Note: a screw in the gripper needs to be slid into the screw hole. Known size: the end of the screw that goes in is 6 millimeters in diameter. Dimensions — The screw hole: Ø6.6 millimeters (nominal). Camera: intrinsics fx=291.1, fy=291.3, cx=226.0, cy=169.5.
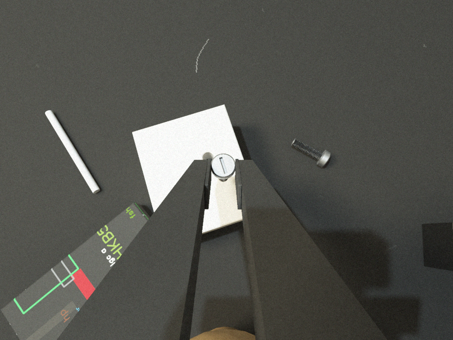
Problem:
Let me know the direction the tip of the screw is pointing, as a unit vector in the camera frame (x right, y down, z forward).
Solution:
[-0.01, 0.22, 0.98]

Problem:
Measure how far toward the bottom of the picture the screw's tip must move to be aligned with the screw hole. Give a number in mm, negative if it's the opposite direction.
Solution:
-13.4

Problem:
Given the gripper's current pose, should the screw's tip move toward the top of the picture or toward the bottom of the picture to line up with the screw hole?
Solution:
up

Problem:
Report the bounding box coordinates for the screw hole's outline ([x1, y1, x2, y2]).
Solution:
[202, 151, 213, 162]

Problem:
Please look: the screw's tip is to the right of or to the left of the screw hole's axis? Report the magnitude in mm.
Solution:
8.8 mm right

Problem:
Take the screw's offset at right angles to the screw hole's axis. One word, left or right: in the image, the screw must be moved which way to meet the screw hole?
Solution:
left

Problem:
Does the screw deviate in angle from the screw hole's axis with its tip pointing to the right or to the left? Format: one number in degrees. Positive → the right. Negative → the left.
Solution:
-0.1

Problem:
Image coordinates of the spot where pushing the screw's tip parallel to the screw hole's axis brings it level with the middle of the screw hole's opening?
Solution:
(223, 180)

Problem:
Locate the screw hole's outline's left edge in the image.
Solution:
(202, 157)

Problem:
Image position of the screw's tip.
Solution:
(223, 176)

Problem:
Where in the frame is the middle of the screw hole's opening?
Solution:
(208, 157)

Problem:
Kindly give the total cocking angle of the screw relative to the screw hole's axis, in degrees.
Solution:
0.2
